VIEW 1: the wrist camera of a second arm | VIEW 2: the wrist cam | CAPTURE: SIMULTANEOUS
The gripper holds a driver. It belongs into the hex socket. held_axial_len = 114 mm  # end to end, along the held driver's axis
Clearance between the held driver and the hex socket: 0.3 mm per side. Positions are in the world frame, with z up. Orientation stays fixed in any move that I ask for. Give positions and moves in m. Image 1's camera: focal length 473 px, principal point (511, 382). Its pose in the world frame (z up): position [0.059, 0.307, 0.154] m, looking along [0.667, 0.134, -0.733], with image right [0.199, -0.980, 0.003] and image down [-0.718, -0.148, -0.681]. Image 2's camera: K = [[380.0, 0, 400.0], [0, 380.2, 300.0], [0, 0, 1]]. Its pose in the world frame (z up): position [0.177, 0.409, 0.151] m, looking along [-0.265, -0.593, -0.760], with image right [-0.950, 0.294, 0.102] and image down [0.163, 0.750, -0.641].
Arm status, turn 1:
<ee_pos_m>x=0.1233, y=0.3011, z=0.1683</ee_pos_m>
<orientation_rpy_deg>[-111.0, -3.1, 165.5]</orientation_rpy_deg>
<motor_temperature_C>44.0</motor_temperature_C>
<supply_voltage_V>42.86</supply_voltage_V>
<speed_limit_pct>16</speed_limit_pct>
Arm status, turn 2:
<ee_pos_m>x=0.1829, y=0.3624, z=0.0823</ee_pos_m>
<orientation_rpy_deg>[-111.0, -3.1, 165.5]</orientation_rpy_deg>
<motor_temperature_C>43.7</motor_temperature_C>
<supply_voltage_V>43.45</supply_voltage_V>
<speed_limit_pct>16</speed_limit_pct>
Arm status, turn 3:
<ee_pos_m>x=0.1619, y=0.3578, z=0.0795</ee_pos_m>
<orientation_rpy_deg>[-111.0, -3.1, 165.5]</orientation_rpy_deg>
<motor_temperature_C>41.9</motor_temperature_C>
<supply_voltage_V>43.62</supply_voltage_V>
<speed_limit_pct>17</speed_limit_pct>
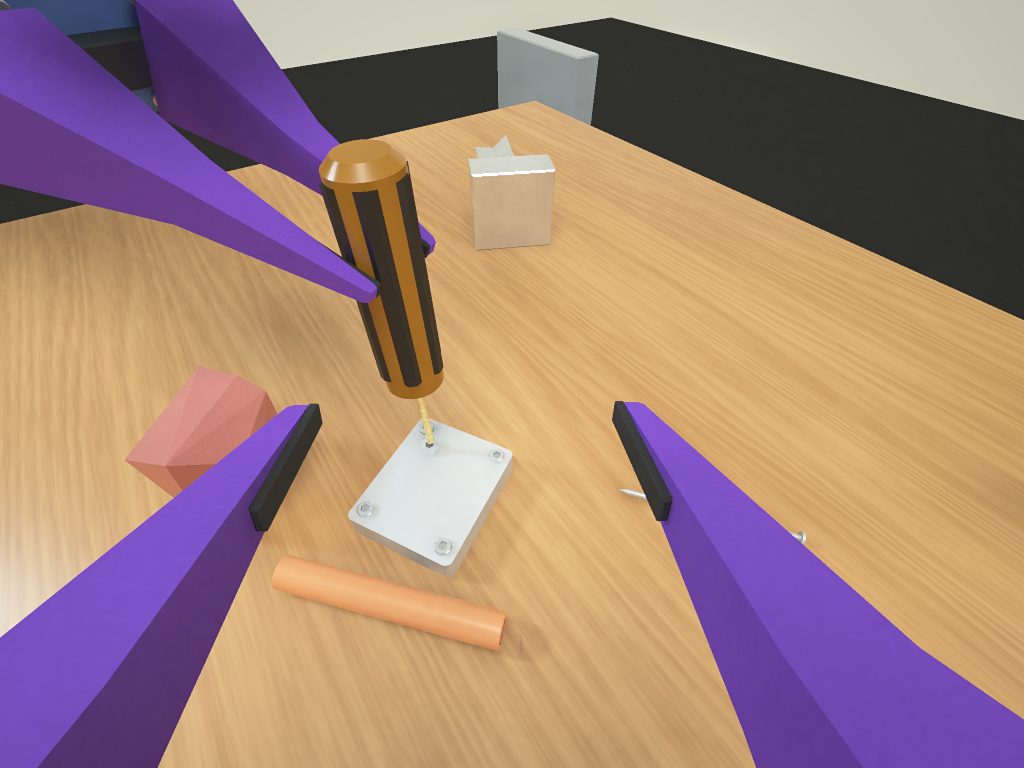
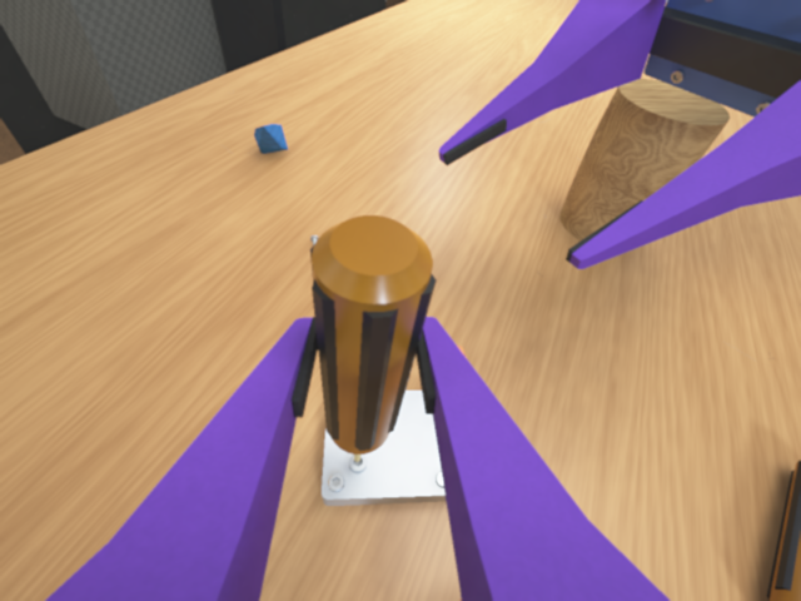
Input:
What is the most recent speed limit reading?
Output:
17%
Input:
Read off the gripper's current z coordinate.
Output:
0.0795 m
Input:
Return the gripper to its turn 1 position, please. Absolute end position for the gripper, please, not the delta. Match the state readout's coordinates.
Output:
x=0.1233, y=0.3011, z=0.1683
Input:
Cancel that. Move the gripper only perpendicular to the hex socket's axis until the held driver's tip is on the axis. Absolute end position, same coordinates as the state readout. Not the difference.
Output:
x=0.1617, y=0.3586, z=0.0795
